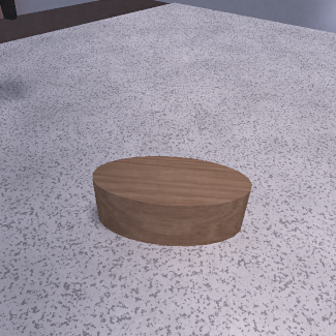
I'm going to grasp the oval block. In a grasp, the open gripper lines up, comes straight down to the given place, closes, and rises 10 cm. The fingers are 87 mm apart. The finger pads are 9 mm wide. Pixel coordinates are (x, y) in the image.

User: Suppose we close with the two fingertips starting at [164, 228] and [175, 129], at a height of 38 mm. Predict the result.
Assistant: The fingers miss it, and close on air.
